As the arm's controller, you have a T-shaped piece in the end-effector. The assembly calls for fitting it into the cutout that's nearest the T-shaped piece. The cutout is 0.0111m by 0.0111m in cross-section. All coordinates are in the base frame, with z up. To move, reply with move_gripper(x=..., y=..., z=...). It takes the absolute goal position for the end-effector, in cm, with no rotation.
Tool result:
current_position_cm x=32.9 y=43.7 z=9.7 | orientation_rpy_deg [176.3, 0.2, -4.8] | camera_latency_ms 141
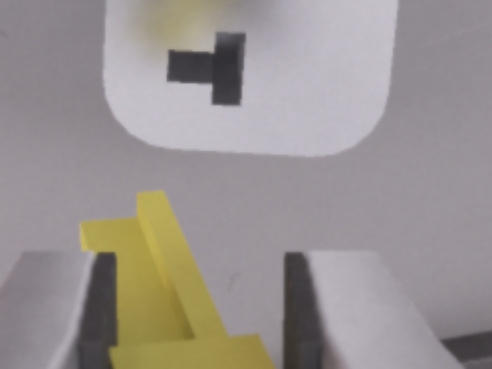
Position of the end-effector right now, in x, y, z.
x=32.9 y=43.7 z=9.7
